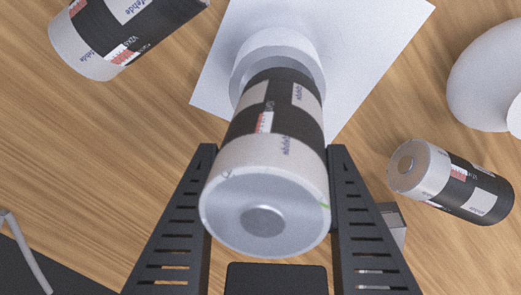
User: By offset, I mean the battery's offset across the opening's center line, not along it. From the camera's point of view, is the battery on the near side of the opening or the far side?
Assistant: The near side.

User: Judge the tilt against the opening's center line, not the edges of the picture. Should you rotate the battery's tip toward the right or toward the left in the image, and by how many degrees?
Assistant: Toward the left, 5°

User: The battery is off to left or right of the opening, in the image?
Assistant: Right

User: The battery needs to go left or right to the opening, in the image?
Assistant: Left
